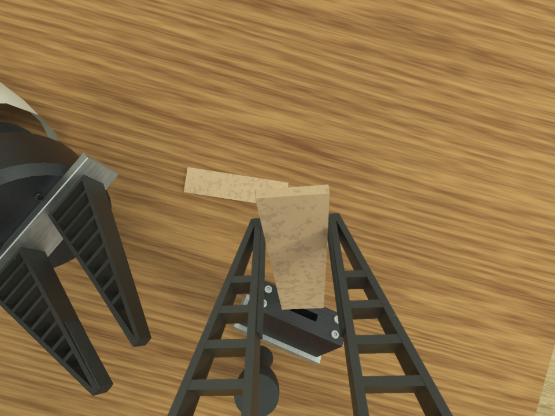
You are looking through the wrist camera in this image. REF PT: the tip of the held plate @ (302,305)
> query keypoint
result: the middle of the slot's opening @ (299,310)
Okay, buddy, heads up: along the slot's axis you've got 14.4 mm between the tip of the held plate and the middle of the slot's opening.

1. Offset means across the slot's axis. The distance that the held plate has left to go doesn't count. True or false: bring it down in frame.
False

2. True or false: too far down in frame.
True

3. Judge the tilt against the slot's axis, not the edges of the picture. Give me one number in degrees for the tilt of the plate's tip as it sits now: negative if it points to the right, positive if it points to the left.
-21°

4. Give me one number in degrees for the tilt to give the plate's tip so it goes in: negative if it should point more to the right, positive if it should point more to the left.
+21°

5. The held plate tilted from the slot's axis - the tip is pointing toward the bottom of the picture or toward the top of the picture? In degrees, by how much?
Down, 5°

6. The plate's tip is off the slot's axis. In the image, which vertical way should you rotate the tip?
Up

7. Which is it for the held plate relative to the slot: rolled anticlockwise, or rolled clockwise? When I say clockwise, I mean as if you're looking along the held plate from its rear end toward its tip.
Anticlockwise

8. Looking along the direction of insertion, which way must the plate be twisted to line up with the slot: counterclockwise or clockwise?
clockwise

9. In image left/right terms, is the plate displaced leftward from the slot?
Yes
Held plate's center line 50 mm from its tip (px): (297,253)
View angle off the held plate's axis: 21°
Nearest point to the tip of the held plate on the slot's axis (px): (308,302)
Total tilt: 21°
